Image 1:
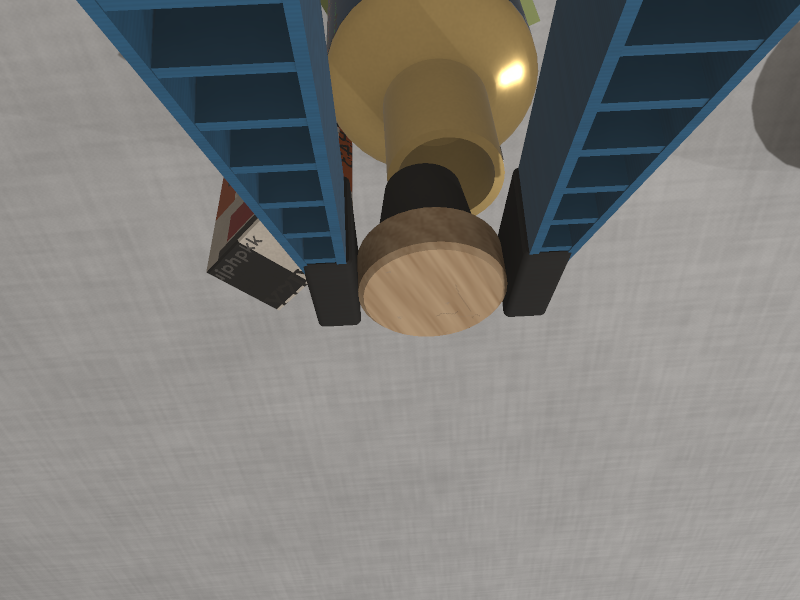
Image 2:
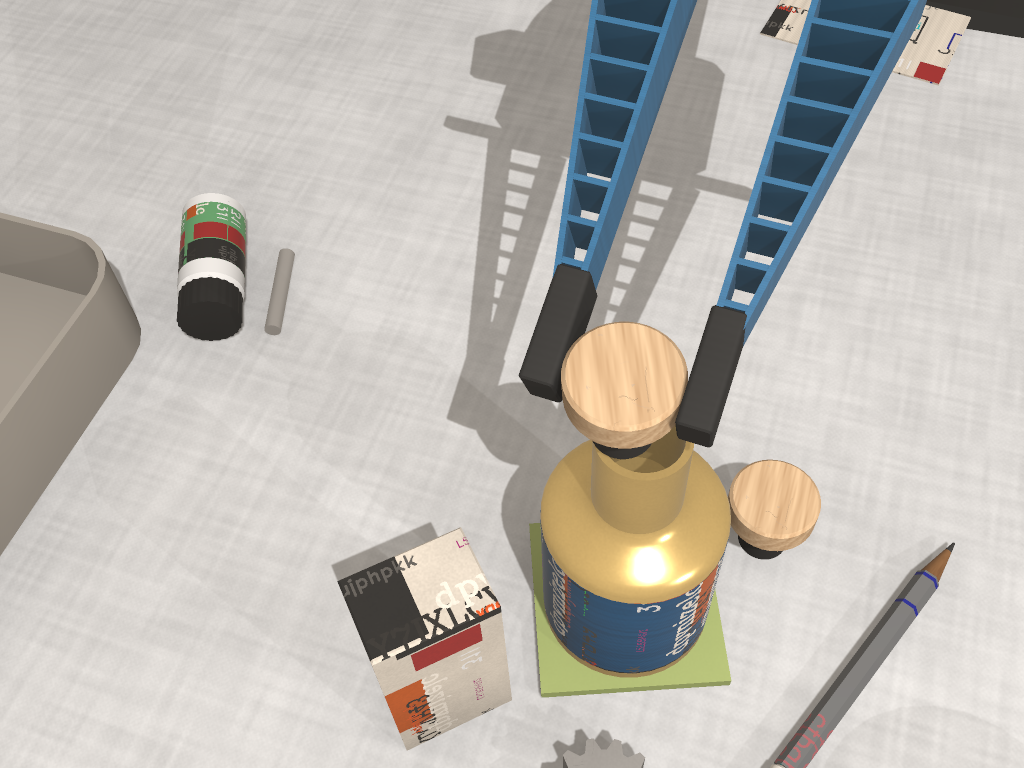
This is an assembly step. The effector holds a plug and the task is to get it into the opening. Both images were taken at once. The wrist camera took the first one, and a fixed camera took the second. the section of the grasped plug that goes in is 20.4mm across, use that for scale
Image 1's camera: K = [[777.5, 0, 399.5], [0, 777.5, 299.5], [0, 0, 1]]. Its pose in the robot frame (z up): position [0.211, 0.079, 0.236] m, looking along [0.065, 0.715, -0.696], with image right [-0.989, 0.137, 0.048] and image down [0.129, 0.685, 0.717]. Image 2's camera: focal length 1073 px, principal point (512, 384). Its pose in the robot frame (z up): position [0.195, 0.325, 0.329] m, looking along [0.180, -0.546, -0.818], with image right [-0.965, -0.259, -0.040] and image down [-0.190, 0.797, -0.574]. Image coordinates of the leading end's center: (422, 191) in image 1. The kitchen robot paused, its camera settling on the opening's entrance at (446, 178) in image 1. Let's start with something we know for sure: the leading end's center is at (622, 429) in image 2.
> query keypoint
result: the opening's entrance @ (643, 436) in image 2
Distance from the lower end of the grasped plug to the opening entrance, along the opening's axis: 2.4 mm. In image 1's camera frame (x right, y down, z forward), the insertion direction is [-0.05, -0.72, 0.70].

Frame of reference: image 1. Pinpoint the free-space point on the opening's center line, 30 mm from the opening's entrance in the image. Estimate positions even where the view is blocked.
(460, 276)
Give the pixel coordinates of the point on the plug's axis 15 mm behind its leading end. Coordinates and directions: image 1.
(428, 244)
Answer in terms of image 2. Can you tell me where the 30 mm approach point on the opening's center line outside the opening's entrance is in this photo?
(651, 365)
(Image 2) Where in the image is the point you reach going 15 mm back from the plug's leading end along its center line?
(623, 400)
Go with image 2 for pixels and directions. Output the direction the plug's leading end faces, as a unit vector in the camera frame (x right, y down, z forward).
[0.08, 0.49, 0.87]
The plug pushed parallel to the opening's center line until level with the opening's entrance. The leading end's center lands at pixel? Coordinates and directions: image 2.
(622, 434)
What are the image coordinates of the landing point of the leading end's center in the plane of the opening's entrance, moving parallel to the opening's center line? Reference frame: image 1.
(421, 185)
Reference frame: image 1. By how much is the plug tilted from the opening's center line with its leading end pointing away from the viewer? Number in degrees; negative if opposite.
-6
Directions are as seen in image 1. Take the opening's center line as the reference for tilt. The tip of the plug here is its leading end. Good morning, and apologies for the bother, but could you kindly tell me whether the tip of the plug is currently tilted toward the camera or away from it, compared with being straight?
Toward
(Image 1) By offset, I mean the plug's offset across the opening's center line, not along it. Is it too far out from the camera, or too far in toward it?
Too far out from the camera, 0.8 mm.
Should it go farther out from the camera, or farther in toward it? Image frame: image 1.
Farther in toward the camera, 0.8 mm.
